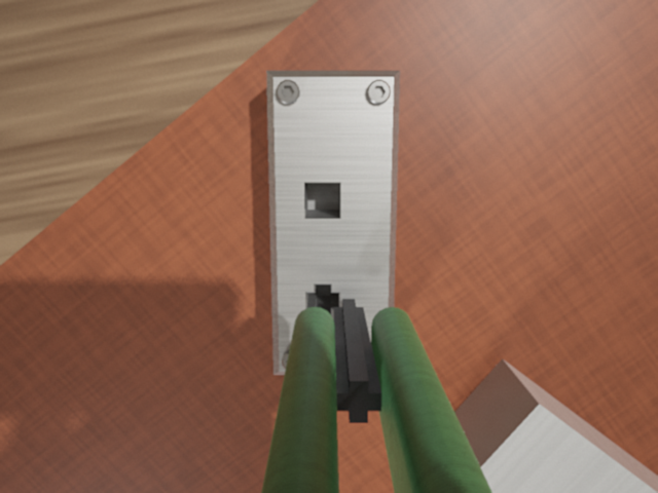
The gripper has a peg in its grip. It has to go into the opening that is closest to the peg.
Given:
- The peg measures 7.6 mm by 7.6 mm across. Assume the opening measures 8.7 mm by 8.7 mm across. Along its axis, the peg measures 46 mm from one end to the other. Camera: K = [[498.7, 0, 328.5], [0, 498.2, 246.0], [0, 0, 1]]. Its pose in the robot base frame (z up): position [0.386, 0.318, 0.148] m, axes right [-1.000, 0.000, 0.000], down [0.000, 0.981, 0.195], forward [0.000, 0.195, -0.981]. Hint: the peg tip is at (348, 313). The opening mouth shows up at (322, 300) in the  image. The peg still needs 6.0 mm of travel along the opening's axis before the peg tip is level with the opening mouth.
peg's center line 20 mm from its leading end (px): (351, 343)
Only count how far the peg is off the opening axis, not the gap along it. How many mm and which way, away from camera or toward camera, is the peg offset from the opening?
1.7 mm away from the camera.
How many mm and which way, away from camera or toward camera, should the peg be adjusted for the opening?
1.7 mm toward the camera.
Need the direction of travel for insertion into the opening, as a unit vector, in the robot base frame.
[0.00, 0.00, -1.00]
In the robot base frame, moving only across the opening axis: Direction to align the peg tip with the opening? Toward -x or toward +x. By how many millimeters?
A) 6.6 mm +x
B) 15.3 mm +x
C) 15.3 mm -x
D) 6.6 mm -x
A
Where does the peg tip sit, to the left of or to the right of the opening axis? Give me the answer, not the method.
right
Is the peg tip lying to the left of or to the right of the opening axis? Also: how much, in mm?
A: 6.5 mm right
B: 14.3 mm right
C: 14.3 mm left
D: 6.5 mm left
A
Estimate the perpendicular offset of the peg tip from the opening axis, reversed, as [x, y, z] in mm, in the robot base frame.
[6.6, -1.4, 0.0]
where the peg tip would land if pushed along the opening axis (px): (347, 305)
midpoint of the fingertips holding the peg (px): (352, 344)
